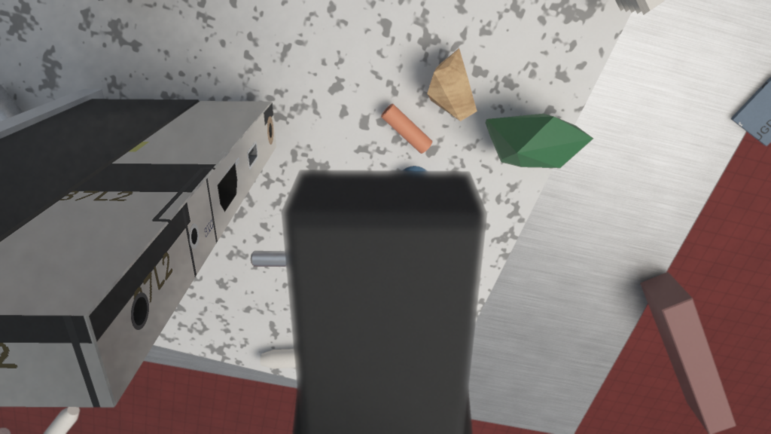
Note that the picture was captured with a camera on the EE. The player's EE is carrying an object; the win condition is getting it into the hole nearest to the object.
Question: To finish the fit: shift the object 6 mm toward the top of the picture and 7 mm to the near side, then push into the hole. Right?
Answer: No. That move goes the wrong way. Shift the object 6 mm toward the top of the picture and 7 mm to the far side. Then push it straight in.

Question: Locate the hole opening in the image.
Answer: [194, 236]

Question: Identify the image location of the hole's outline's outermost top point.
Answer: [194, 227]

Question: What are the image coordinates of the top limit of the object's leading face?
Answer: [252, 253]

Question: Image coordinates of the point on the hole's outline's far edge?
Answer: [197, 236]

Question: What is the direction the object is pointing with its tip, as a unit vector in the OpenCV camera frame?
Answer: [-1.00, -0.01, 0.00]

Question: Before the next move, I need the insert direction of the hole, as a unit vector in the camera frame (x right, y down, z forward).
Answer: [-1.00, -0.01, 0.00]

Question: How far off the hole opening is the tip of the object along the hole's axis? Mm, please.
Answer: 17 mm

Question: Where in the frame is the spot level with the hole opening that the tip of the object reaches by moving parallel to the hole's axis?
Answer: [183, 258]
